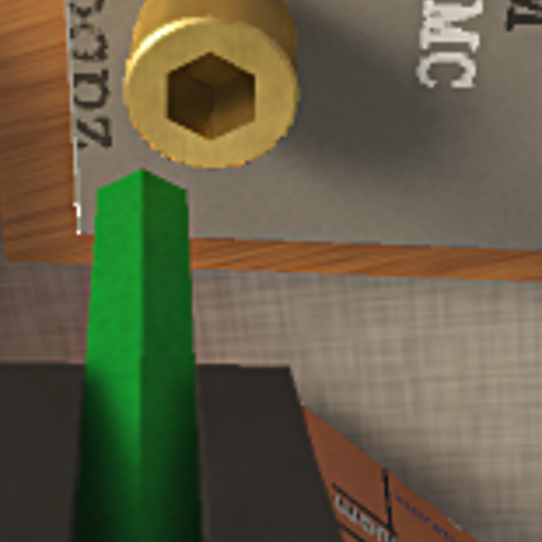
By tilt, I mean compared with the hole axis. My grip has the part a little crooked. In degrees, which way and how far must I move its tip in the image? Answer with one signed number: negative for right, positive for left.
-5°
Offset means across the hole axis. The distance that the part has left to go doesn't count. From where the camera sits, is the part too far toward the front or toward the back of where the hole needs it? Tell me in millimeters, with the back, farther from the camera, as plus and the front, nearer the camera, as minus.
+5 mm
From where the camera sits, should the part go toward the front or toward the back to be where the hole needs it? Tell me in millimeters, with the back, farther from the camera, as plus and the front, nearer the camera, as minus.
-5 mm
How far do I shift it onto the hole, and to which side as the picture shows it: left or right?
5 mm to the right
